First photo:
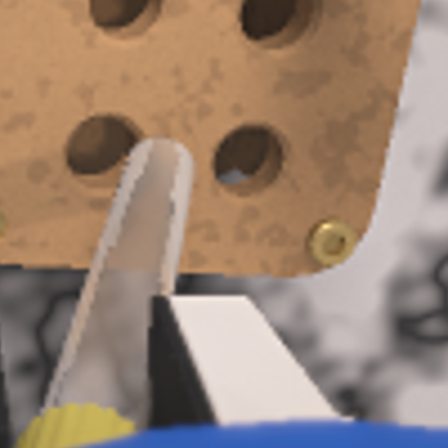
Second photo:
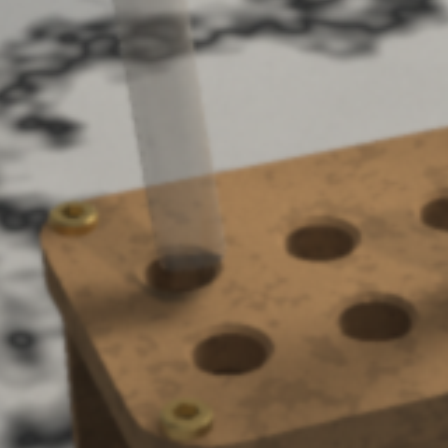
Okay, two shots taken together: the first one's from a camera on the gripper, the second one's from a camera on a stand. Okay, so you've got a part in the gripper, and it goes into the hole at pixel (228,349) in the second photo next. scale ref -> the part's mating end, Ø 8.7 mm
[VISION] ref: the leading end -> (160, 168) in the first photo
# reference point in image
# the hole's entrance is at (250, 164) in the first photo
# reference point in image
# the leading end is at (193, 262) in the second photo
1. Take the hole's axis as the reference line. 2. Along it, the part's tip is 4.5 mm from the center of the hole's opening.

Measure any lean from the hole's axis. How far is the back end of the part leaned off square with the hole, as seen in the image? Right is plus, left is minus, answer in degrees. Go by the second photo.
-7°
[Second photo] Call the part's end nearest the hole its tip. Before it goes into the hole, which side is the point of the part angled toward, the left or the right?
It's angled toward the right.
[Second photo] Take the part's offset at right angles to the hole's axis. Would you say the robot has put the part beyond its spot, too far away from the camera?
Yes
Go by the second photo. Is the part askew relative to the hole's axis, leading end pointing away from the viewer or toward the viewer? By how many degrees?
toward, 19°
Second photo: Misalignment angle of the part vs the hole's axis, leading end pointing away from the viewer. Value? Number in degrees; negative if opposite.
-19
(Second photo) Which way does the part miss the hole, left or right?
left
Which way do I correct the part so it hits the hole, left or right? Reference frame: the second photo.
right
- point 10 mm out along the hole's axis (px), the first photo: (278, 188)
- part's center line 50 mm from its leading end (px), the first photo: (123, 312)
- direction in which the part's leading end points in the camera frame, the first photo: [0.21, -0.36, 0.91]
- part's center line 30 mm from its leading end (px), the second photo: (153, 24)
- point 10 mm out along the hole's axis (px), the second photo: (226, 281)
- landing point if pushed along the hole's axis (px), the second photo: (194, 291)
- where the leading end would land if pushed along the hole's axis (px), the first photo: (150, 158)
